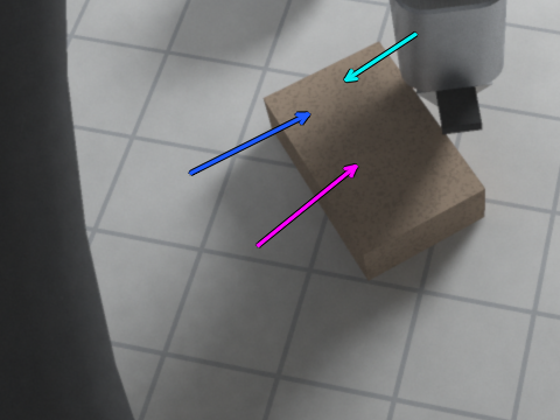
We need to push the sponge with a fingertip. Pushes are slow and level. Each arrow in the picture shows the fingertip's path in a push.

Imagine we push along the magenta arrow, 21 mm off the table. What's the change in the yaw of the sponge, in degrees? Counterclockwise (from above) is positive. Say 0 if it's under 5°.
0
